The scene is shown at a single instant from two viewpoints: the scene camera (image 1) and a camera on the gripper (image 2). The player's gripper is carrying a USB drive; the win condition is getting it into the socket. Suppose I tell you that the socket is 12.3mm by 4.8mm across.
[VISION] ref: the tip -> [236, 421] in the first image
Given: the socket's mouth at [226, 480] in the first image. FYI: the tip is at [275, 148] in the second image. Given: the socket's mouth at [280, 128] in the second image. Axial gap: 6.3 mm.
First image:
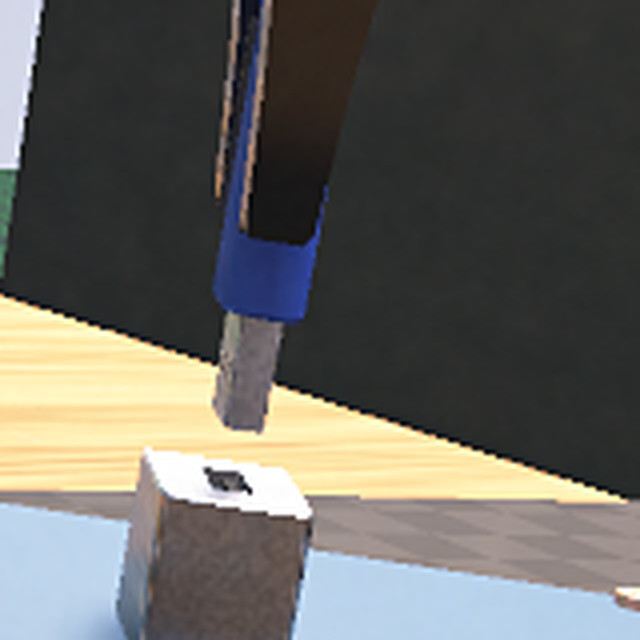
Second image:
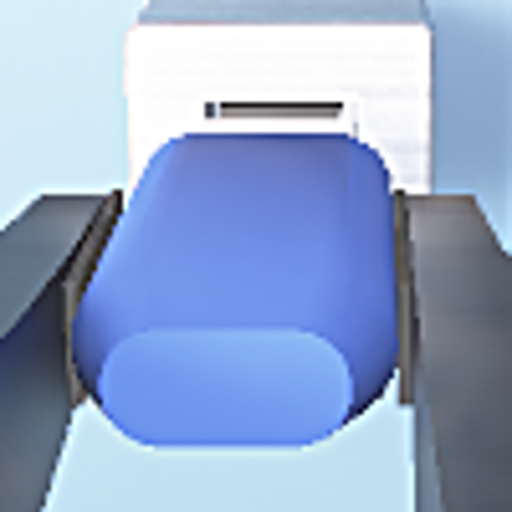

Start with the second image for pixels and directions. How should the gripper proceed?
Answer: It's lined up and straight, so slide it straight in.
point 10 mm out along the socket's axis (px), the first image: [243, 387]
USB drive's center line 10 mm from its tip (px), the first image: [253, 327]
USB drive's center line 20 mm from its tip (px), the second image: [259, 224]
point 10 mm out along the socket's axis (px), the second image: [273, 160]
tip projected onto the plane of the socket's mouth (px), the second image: [279, 128]
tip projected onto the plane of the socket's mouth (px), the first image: [226, 480]

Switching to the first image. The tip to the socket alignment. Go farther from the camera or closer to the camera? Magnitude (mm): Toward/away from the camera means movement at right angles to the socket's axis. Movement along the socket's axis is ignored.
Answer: 0 mm
